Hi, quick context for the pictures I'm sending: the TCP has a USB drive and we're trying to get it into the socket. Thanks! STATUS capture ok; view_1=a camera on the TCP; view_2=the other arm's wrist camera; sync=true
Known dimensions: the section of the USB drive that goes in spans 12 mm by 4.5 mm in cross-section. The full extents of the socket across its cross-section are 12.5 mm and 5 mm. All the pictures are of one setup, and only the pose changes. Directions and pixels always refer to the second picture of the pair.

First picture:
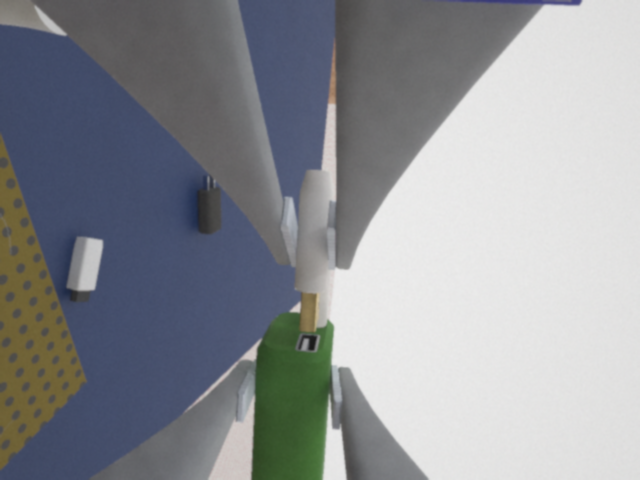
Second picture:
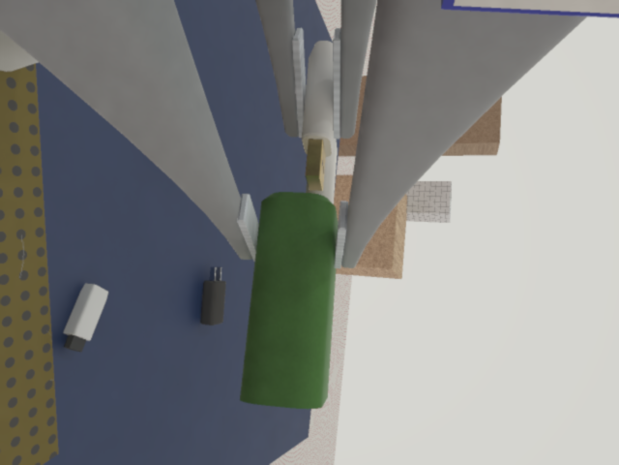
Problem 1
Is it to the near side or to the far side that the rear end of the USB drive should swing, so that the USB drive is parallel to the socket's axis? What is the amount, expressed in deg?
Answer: 0.0°
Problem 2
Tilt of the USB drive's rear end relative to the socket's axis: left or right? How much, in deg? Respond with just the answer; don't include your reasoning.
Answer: 0.0°
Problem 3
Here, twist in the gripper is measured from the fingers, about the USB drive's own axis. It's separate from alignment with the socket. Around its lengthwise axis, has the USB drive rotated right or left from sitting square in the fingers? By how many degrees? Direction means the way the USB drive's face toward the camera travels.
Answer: 0.0°
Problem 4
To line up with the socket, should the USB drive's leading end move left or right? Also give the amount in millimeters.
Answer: 0.0 mm
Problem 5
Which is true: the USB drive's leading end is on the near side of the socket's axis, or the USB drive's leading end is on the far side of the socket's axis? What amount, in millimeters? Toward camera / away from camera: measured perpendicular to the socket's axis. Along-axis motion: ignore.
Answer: 0.0 mm

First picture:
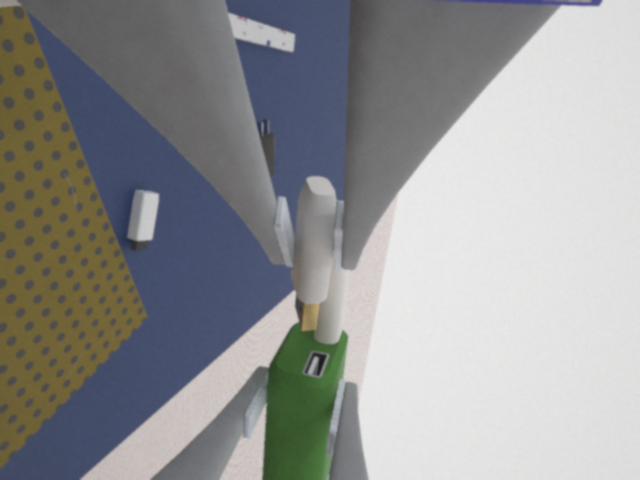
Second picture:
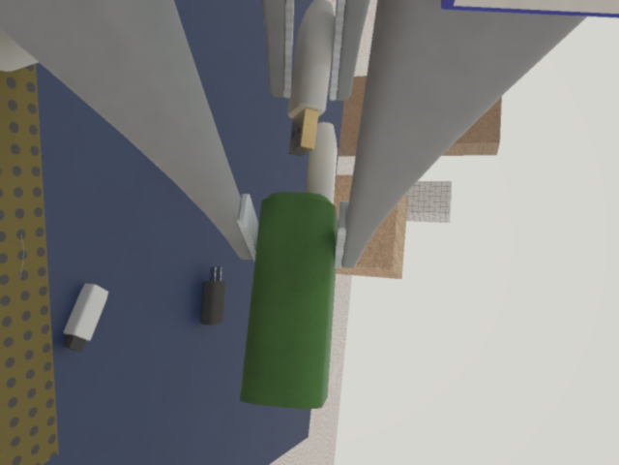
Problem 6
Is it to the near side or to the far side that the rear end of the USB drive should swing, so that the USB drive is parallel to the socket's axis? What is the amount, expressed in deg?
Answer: Far side, 10.9°
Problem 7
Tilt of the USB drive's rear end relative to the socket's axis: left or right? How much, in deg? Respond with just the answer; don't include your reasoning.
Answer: Right, 2.2°
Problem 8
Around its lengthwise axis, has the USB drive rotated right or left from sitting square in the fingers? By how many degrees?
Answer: Right, 18.4°
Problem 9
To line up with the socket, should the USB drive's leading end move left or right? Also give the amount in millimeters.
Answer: Right, 5.0 mm
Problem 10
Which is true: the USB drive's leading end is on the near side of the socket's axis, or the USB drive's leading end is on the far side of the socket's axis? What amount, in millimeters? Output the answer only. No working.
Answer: Far side, 0.8 mm

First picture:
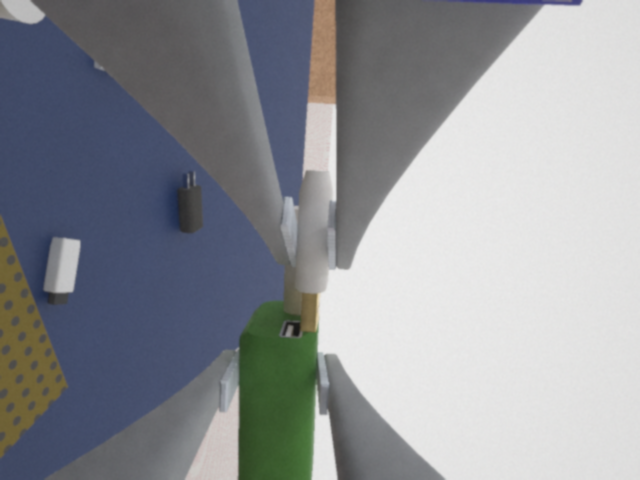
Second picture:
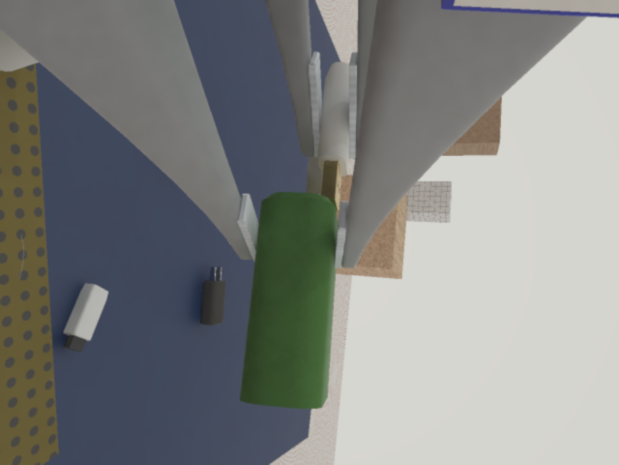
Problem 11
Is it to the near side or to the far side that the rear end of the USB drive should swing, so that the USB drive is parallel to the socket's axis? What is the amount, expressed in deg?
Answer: Far side, 0.3°
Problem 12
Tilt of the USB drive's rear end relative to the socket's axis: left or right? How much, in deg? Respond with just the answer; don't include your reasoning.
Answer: Right, 0.8°
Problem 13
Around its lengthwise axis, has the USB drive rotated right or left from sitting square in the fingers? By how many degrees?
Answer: 0.0°
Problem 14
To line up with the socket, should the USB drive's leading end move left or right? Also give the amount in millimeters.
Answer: Left, 5.2 mm
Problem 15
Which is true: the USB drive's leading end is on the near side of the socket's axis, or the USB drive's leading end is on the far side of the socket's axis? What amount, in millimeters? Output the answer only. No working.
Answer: Far side, 3.0 mm
